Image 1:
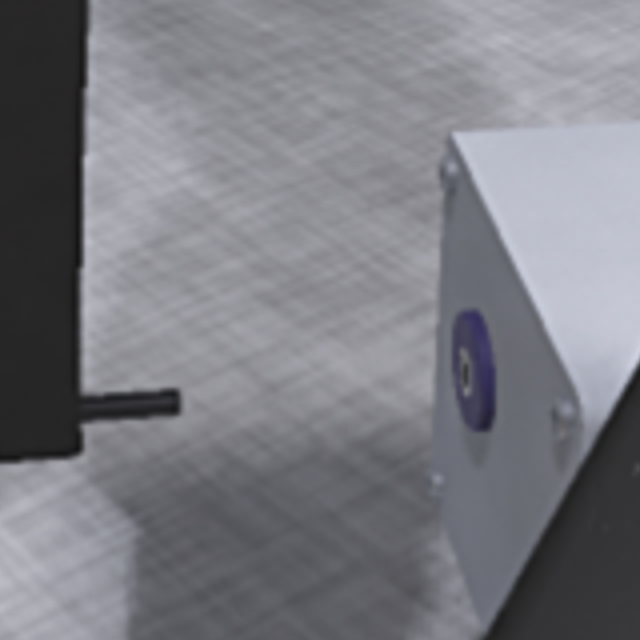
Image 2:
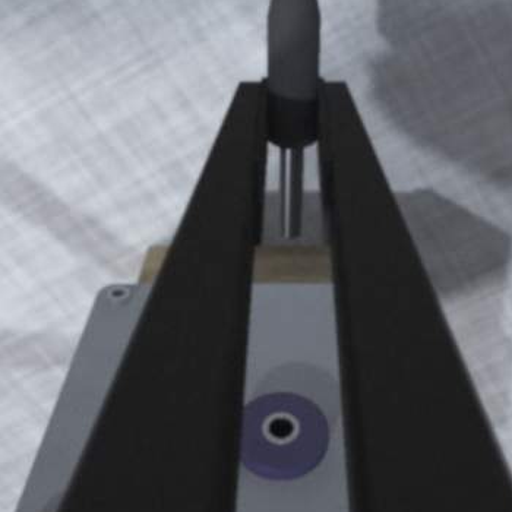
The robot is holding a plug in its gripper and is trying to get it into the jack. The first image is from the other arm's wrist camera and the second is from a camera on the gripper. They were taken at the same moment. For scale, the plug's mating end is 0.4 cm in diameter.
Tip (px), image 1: [181, 401]
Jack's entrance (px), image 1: [465, 371]
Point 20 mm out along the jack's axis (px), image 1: [324, 385]
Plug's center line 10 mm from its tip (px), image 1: [109, 407]
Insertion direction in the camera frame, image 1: [0.93, -0.06, 0.35]
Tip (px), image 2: [290, 234]
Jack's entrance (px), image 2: [281, 427]
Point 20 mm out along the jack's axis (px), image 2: [280, 338]
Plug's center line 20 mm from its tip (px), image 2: [292, 125]
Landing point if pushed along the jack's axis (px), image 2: [289, 419]
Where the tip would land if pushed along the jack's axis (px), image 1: [461, 376]

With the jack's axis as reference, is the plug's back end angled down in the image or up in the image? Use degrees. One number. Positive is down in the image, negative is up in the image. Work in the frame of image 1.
0

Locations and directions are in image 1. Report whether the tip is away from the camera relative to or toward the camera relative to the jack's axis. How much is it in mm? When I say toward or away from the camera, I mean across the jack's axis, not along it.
2.5 mm away

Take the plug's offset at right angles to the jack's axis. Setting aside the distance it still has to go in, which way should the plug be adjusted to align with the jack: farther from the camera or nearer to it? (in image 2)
Nearer

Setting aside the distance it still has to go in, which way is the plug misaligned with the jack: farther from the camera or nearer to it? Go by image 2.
Farther
